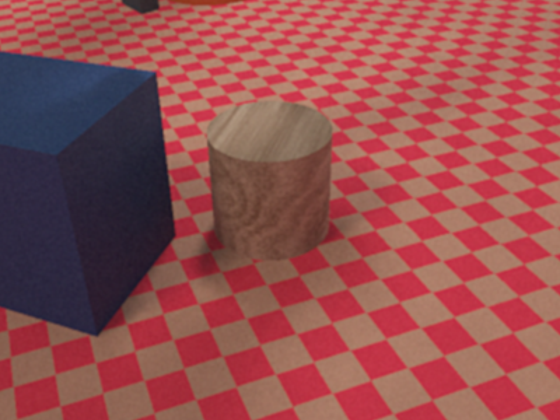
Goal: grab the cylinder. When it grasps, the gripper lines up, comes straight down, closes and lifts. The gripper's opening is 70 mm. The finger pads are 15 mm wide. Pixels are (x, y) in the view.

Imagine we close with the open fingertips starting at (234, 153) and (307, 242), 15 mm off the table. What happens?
It's held firmly, and lifts cleanly.
